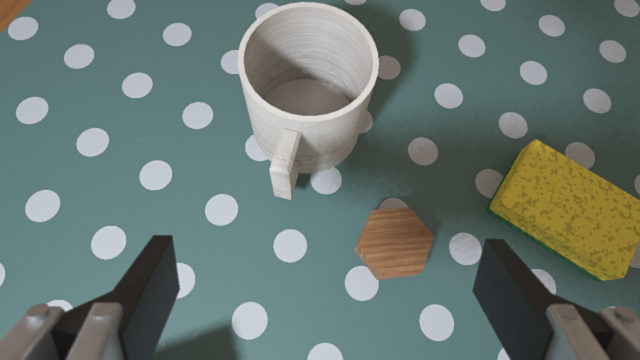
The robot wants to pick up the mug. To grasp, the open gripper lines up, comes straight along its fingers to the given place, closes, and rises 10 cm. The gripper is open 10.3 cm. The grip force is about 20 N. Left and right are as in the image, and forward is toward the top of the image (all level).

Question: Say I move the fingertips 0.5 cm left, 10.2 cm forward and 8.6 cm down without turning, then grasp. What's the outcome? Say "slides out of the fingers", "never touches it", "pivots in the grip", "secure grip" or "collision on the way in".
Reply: secure grip
